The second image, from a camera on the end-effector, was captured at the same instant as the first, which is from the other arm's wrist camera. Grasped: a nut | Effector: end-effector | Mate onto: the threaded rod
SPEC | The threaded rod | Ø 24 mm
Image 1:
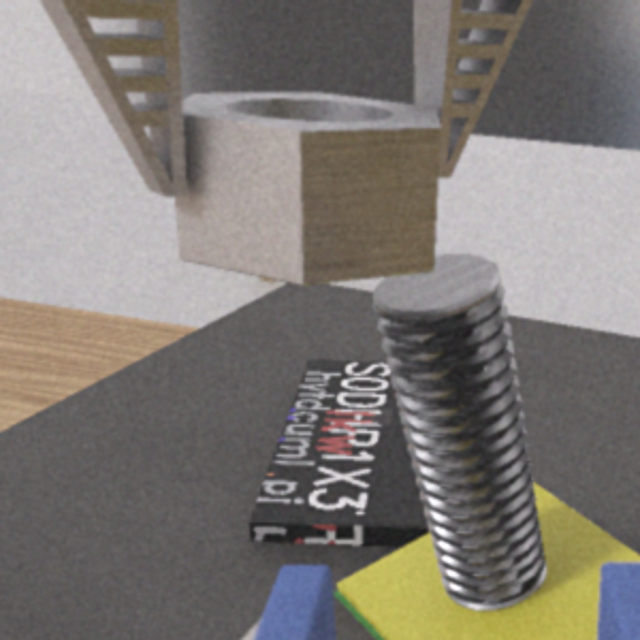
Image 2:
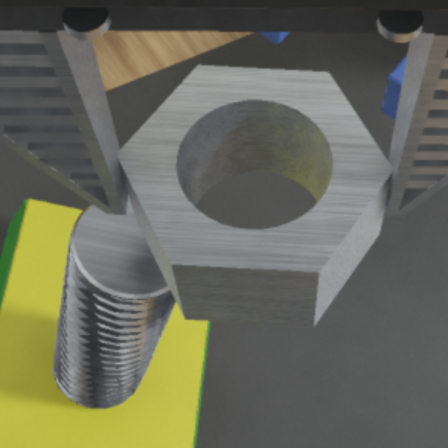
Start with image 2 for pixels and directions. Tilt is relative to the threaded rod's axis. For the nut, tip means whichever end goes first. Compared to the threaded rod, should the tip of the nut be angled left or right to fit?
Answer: Left.
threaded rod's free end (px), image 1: [435, 281]
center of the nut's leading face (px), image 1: [313, 249]
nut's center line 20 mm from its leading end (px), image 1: [310, 112]
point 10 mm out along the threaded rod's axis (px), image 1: [424, 225]
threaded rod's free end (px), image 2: [133, 242]
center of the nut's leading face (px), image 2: [257, 228]
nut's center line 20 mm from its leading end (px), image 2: [254, 163]
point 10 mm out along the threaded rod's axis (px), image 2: [140, 216]
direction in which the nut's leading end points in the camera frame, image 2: [-0.02, 0.42, 0.91]
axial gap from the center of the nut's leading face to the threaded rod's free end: 14 mm
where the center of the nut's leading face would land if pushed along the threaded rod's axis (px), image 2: [238, 263]
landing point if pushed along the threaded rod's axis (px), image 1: [335, 327]
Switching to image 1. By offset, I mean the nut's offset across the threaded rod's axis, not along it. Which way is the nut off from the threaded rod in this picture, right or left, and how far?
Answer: Left, 19 mm
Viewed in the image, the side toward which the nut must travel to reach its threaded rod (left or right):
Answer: Right
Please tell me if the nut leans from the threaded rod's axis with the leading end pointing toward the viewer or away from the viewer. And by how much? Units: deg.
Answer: toward, 8 deg
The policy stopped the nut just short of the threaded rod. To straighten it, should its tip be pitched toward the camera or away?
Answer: Its tip should be pitched away from the camera.
